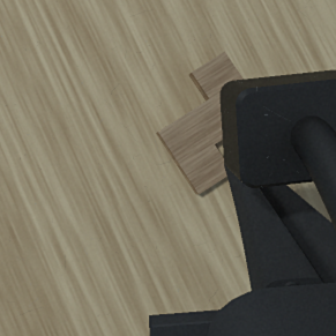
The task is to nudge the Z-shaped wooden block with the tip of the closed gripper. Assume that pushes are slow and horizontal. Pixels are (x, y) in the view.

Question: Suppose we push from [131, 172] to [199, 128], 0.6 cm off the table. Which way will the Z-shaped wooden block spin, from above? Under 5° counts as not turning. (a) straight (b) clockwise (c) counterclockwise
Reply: a

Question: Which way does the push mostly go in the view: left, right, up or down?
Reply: right
